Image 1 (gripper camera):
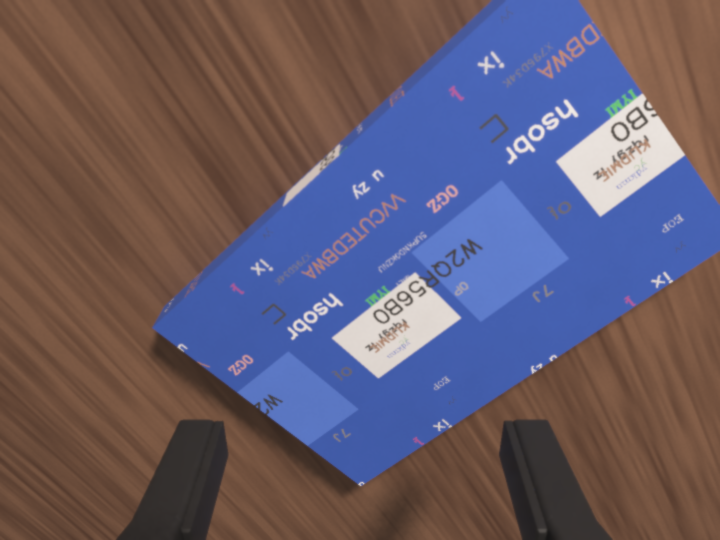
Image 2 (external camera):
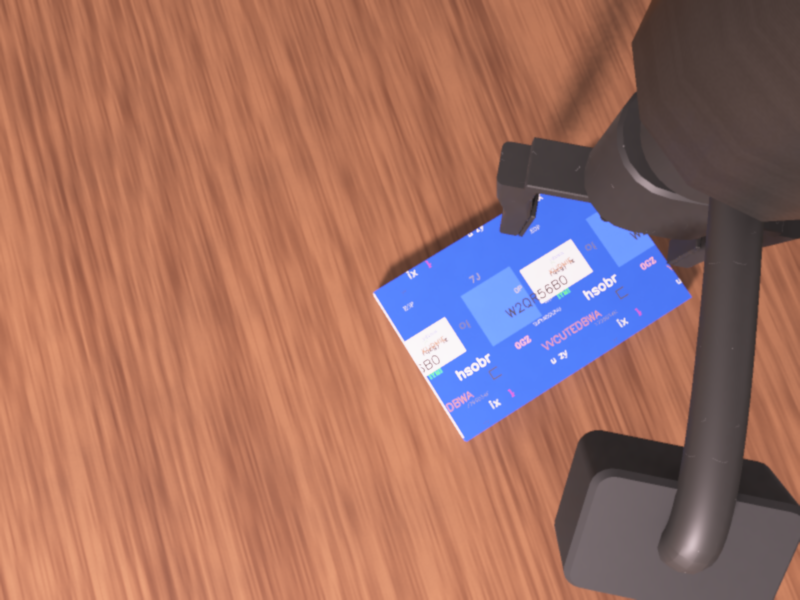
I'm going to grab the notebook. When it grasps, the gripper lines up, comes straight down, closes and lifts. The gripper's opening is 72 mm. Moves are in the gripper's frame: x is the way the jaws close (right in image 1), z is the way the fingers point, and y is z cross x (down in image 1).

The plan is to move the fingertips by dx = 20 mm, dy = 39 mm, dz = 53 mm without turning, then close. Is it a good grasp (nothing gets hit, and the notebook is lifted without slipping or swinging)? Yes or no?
No

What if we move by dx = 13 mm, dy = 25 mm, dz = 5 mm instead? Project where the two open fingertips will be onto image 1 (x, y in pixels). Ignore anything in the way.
(284, 489) and (532, 489)

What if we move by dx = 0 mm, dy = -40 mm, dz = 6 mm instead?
(213, 294) and (513, 293)

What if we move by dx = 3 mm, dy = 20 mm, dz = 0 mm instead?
(244, 490) and (503, 490)
